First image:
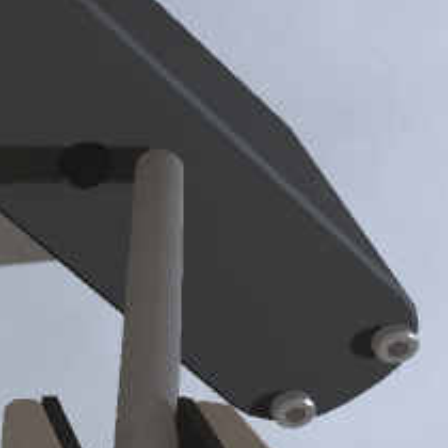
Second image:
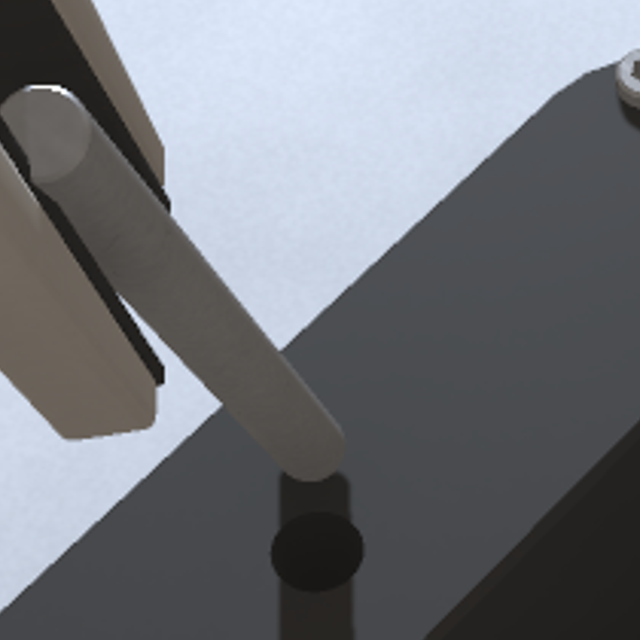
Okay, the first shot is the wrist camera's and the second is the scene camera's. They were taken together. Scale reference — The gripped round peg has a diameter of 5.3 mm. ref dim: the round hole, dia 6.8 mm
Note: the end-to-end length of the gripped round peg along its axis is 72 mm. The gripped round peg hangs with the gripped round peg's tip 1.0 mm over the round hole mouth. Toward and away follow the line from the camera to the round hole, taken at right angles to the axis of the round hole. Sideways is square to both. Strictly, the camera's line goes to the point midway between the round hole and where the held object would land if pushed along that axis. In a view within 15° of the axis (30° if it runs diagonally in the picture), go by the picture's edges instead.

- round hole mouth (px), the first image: [85, 165]
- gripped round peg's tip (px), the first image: [159, 168]
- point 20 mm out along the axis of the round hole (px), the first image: [135, 274]
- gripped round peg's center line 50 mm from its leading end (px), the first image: [146, 436]
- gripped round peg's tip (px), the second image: [311, 447]
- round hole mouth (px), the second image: [317, 551]
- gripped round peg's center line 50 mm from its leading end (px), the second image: [143, 254]
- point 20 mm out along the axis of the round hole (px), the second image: [285, 400]
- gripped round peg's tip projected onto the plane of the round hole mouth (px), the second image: [312, 454]
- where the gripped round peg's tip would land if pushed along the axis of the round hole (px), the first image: [157, 163]
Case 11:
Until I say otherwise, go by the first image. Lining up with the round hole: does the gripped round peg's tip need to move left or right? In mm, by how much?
left, 7.5 mm
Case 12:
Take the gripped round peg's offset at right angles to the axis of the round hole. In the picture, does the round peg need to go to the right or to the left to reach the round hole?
It needs to go to the left.
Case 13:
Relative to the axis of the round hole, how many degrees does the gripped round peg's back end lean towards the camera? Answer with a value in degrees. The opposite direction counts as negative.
14
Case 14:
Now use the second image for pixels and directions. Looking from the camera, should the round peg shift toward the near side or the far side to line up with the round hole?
Near side
